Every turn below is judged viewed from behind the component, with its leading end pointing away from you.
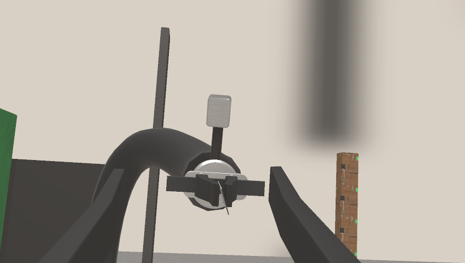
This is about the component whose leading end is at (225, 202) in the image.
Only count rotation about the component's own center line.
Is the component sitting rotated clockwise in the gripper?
yes
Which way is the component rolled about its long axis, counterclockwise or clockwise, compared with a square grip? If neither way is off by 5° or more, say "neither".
clockwise
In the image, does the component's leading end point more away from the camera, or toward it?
toward
